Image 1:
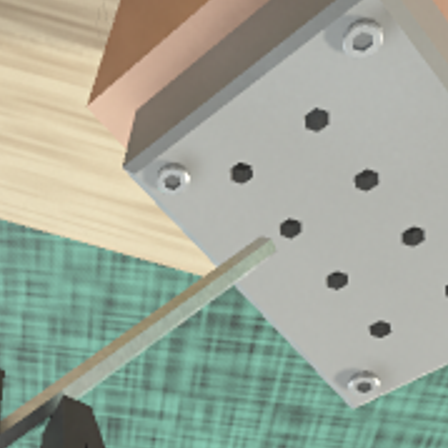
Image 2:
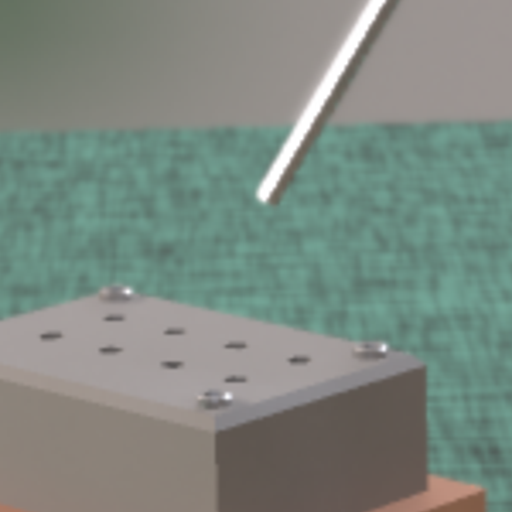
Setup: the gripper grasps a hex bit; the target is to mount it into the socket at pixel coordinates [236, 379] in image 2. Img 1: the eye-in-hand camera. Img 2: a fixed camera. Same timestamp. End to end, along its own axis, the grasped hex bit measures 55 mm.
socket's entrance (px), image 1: [316, 120]
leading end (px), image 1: [266, 246]
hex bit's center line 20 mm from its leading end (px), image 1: [170, 316]
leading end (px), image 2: [268, 200]
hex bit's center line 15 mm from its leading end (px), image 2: [325, 104]
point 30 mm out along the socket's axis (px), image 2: [229, 156]
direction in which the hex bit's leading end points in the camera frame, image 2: [-0.52, 0.80, 0.32]
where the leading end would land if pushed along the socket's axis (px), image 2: [272, 367]
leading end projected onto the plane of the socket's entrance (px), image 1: [272, 154]
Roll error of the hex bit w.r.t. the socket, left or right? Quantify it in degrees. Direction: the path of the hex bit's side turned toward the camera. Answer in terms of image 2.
21.6° right
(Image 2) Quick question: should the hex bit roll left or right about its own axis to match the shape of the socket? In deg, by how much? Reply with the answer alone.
21.6° left
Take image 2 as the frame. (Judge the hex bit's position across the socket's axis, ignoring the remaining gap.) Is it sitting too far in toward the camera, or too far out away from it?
Too far out away from it
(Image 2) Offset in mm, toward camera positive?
-5.5 mm
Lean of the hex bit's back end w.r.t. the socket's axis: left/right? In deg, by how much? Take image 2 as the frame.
31.6° right
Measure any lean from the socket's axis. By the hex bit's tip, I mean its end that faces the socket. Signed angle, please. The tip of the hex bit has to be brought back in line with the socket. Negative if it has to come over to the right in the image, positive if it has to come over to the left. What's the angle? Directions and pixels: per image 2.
-31.6°
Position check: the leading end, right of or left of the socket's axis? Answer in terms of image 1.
left
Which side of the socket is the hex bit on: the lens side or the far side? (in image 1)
the far side
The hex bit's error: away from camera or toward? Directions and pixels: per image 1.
Away from the camera.
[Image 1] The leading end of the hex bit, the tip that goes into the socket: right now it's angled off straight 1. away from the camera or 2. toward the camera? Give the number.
1
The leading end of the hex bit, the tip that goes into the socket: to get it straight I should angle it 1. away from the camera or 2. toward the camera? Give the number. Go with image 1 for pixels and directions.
2
